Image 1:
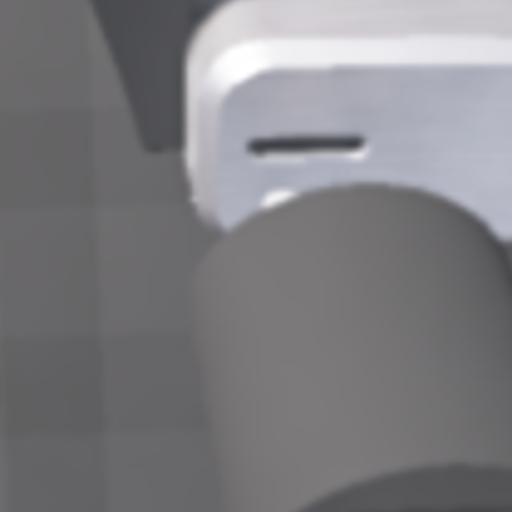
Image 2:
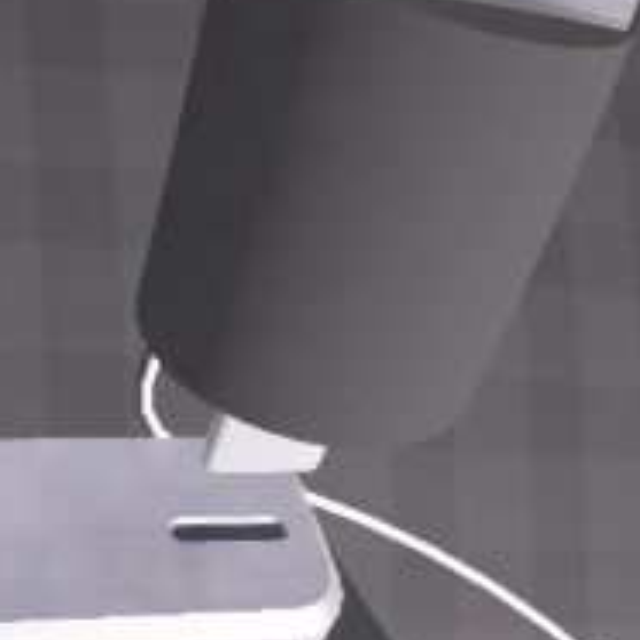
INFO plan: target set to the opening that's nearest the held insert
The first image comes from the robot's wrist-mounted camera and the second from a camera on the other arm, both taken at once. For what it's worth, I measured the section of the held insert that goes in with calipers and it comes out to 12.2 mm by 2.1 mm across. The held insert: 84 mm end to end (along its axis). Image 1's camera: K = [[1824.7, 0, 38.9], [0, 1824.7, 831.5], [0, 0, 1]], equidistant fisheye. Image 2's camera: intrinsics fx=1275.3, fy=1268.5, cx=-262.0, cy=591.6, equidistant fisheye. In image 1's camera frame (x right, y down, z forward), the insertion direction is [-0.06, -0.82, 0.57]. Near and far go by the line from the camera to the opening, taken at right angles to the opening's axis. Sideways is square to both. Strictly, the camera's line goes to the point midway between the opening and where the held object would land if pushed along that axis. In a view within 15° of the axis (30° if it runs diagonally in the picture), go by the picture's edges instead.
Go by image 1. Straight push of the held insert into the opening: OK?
Yes. It's lined up and straight, so slide it straight in.

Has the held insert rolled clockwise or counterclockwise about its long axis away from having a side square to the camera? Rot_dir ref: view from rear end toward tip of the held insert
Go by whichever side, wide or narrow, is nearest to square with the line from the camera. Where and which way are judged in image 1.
clockwise
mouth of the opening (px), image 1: (307,147)
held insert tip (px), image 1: (322,199)
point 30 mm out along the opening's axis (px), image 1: (361,329)
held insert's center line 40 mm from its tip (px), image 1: (401,477)
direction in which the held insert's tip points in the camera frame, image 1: [-0.06, -0.82, 0.57]
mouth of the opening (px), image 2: (230,529)
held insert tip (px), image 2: (258,463)
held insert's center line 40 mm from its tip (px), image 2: (395,93)
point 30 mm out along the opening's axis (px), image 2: (324,293)
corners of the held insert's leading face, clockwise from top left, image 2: (200,456), (308,455), (315,471), (206,472)
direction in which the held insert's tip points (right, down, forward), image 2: [0.01, 0.61, 0.79]
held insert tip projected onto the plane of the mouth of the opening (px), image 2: (231,529)
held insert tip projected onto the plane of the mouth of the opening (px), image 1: (306,146)

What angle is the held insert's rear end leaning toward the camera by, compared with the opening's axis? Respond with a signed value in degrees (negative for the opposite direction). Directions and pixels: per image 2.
0

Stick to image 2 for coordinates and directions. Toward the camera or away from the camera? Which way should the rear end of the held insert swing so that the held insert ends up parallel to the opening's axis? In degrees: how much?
0 degrees
